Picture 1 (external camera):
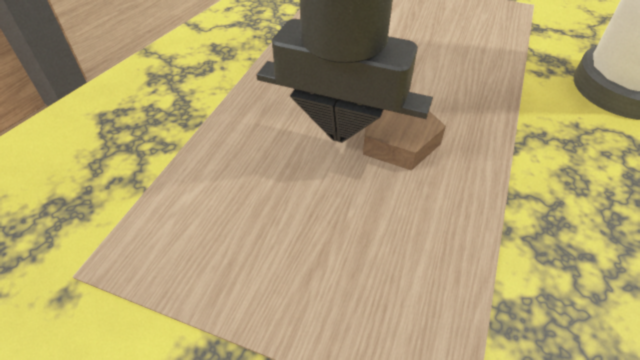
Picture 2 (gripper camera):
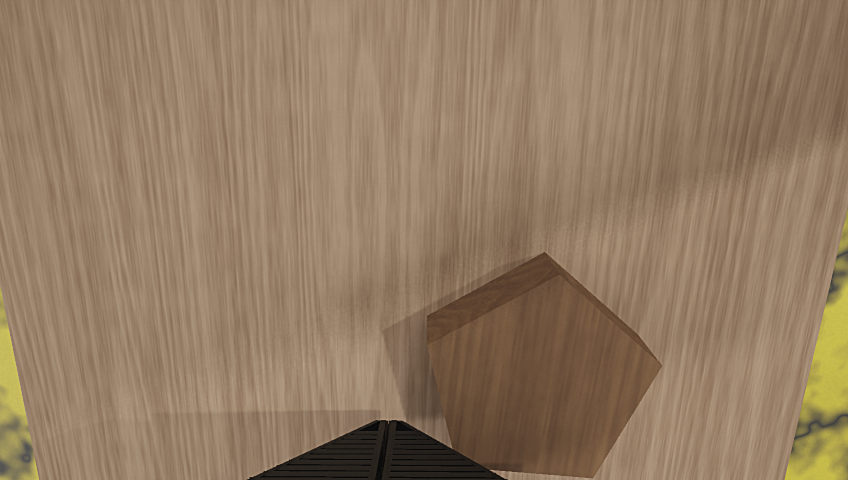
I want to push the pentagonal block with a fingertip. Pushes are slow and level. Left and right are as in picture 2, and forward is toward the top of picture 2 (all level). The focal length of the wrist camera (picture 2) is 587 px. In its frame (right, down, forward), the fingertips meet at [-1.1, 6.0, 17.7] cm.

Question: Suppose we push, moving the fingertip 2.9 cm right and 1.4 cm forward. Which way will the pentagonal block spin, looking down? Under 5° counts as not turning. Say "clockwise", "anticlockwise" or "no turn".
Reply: no turn
